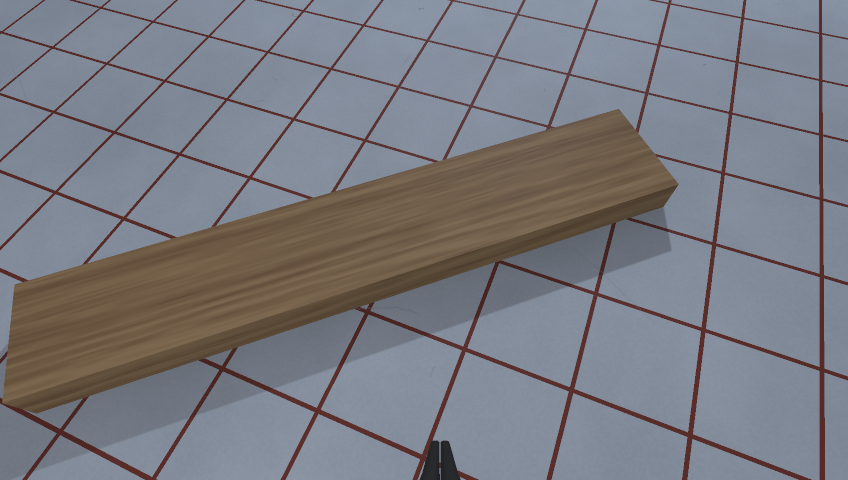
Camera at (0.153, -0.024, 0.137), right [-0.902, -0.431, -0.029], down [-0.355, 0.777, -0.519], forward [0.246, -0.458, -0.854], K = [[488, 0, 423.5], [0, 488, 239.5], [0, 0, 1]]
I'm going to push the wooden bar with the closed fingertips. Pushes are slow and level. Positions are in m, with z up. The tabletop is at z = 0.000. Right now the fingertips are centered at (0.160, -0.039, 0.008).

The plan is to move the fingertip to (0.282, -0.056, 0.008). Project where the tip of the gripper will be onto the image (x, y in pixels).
(115, 226)

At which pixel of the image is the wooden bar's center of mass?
(362, 242)

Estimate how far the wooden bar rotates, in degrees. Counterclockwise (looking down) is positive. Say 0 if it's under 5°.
-24

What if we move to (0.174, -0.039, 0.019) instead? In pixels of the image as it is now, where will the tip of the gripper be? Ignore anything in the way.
(382, 420)

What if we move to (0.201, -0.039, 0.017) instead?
(289, 374)
